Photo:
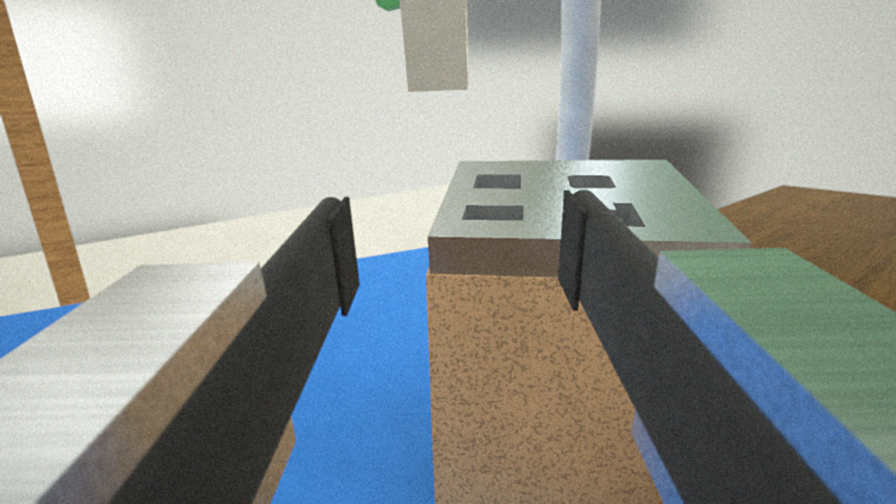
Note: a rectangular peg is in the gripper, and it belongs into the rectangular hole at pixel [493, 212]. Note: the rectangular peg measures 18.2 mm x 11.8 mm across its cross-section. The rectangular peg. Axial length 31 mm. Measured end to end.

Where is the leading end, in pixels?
(439,86)
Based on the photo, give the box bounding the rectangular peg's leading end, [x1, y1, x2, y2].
[408, 81, 468, 91]
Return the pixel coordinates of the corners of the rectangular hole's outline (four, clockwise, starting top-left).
(466,205), (523,205), (523,220), (461,219)
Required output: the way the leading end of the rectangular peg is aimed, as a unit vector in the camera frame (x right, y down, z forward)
[0.05, 0.85, 0.53]
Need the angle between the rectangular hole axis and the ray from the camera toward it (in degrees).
69°
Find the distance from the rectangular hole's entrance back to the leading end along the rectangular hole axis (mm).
42 mm
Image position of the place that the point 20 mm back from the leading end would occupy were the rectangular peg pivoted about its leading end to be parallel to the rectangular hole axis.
(435,15)
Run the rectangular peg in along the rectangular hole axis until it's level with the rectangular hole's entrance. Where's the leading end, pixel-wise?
(445,212)
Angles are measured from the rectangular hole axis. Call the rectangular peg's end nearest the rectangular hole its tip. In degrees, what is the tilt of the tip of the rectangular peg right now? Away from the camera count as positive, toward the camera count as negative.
+6°
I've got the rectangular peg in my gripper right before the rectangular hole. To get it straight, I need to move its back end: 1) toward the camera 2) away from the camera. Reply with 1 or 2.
2
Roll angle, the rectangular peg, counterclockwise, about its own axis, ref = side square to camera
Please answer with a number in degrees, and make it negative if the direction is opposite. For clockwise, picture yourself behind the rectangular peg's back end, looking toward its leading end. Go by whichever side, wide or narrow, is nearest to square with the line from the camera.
-5
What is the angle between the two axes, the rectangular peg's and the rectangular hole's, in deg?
6°
